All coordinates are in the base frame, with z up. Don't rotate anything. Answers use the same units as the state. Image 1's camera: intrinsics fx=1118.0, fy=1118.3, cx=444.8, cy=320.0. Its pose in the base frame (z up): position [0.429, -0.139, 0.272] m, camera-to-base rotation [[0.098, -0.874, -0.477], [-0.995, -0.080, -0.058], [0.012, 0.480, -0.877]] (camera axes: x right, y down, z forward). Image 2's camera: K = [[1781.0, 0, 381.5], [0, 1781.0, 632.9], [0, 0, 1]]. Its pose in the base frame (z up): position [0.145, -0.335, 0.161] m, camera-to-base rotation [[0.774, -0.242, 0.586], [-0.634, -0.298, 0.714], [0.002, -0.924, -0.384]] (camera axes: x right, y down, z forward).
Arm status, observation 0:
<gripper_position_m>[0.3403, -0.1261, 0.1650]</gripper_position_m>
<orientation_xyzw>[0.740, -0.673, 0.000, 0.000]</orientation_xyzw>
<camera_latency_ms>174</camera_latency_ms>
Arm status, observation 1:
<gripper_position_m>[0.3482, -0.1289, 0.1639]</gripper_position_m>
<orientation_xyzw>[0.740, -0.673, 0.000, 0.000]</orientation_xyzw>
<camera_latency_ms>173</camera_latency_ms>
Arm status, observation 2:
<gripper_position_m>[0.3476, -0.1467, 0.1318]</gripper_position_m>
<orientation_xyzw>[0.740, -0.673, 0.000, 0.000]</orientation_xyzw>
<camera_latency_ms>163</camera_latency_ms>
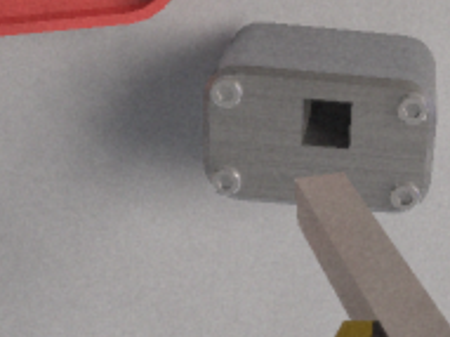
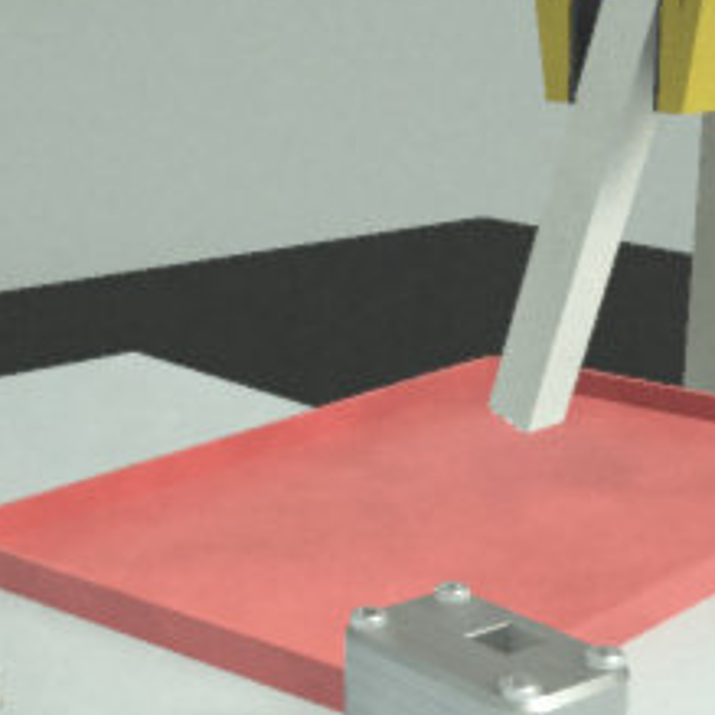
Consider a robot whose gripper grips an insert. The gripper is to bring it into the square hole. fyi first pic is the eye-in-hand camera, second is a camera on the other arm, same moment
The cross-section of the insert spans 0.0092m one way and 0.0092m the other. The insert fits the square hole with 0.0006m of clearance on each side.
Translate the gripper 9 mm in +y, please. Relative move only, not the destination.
[0.0000, 0.0090, 0.0000]
